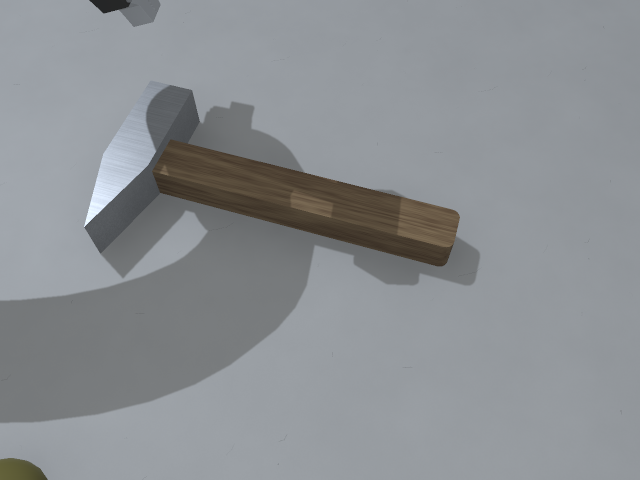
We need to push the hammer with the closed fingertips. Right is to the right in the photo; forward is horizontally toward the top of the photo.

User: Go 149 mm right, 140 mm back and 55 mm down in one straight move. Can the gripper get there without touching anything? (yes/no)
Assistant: no
